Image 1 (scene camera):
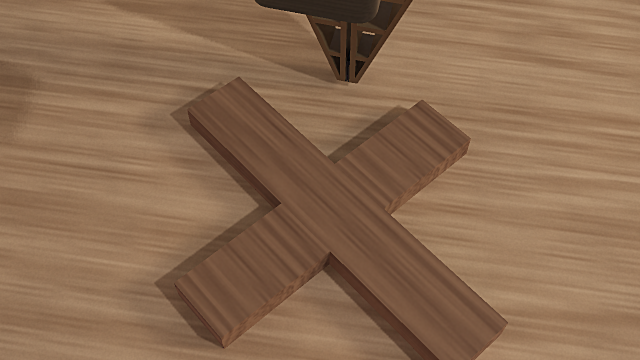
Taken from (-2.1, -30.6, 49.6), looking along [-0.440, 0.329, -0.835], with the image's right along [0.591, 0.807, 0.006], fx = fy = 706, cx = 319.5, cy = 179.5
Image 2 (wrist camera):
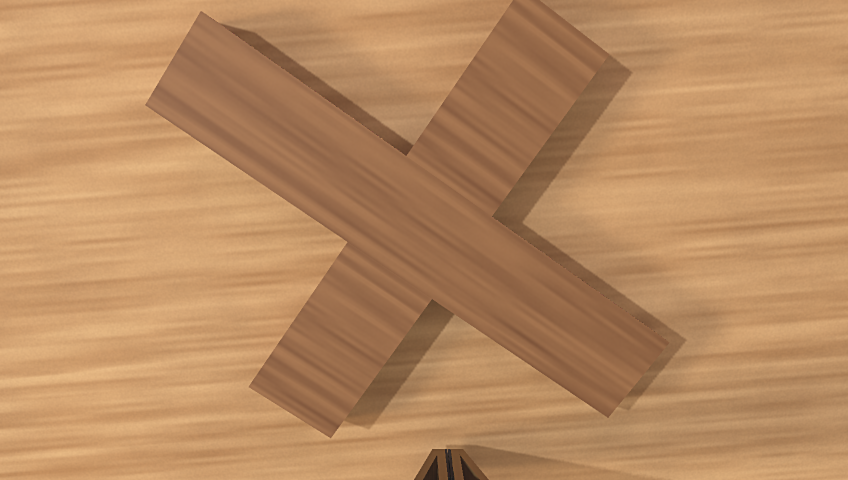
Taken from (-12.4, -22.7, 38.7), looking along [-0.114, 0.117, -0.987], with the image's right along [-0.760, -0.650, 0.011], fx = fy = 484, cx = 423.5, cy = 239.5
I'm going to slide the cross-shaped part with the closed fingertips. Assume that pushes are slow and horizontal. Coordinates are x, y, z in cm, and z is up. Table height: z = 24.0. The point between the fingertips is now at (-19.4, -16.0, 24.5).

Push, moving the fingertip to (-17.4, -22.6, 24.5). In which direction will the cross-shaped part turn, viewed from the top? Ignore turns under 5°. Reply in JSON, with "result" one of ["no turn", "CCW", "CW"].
{"result": "CCW"}

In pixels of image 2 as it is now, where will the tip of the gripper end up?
(543, 271)

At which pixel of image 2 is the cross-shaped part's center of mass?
(419, 226)

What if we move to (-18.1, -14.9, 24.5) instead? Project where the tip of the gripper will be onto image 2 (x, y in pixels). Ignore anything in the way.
(394, 465)
